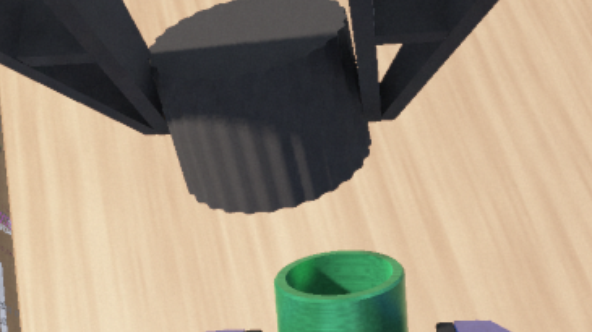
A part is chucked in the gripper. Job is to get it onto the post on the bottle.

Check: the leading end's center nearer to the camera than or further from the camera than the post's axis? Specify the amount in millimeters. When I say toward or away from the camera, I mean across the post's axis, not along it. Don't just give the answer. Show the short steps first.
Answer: Leading end at (278, 157), post at (339, 273)
Gap along the axis ≈ 15.6 mm
Pushed straight on, it lands at (288, 275)
Its miss has a component of 2.6 px further from the camera
Scale that way ≈ 3.0 px/mm
Offset = 2.6 / 3.0 = 0.9 mm
So: Further, 0.9 mm
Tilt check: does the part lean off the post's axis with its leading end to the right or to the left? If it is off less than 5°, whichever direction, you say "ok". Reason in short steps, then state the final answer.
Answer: Leading end at (278, 157)
10 mm back along its center line: (261, 87)
If it were straight, that would be at (272, 78)
The difference has a component of 10.8 px to the left
At about 8.31 px/mm, that's 10.8 / 8.31 = 1.3 mm
Its back end leans asin(1.3 / 10) = 7° that way, so its leading end points to the right
So: Right
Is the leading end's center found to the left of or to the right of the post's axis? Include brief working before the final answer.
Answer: Leading end at (278, 157), post at (339, 273)
Gap along the axis ≈ 15.6 mm
Pushed straight on, it lands at (288, 275)
Its miss has a component of 51.0 px to the left
Scale that way ≈ 7.9 px/mm
Offset = 51.0 / 7.9 = 6.5 mm
So: Left
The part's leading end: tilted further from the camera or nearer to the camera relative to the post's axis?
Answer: Further
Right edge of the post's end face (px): (404, 266)
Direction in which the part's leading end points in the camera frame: [0.16, 0.89, 0.44]
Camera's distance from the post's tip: 11.7 cm
